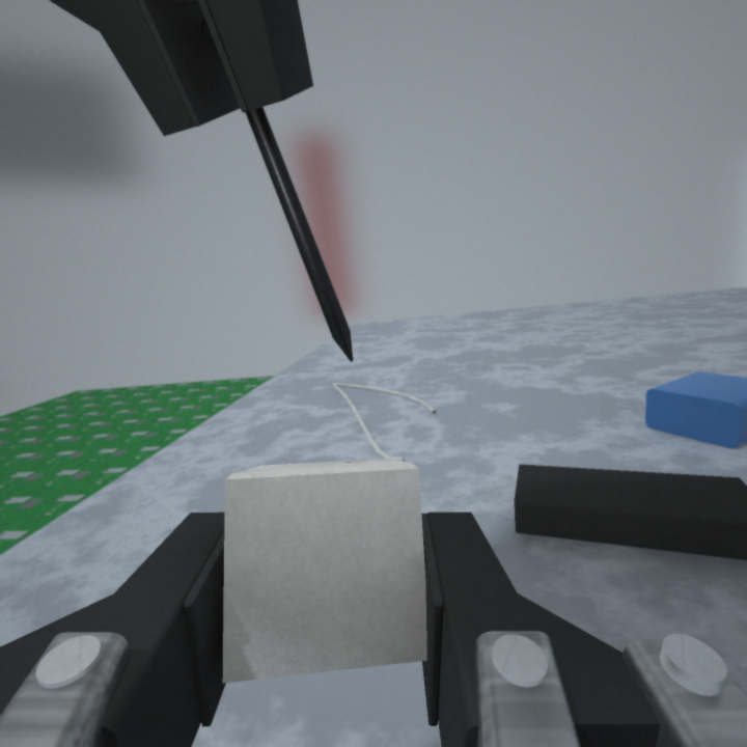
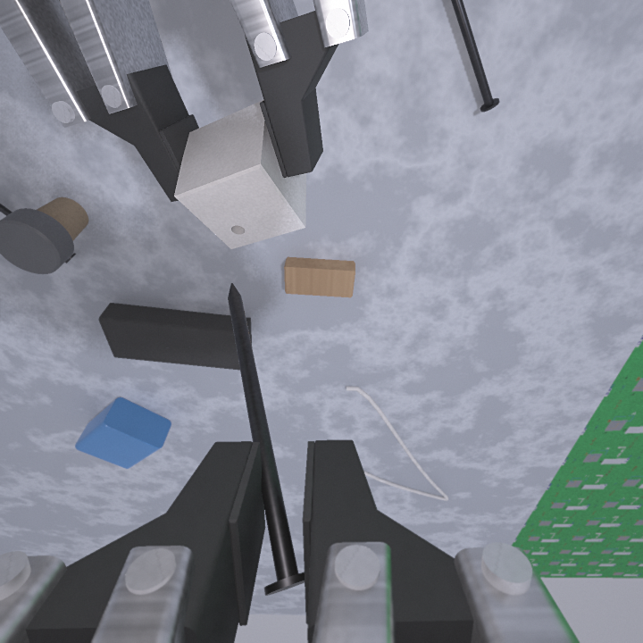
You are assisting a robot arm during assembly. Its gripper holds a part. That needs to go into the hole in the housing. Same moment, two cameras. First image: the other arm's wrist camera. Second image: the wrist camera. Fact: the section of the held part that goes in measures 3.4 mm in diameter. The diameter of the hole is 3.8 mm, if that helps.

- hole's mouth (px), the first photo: (355, 461)
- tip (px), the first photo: (352, 361)
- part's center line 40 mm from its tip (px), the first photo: (272, 156)
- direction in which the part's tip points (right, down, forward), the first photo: [0.36, 0.93, -0.04]
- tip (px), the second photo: (231, 283)
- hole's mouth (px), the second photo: (238, 230)
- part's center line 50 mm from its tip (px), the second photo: (269, 479)
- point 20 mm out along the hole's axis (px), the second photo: (230, 292)
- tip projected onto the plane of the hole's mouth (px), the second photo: (238, 230)
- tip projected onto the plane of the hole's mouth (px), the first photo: (355, 461)
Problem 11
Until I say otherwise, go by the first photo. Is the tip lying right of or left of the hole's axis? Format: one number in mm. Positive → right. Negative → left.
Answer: 0.0
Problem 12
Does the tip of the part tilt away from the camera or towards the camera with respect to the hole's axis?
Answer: away
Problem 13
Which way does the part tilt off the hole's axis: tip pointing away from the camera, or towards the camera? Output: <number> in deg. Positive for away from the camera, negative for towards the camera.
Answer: +6
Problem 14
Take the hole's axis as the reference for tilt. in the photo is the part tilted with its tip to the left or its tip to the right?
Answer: right
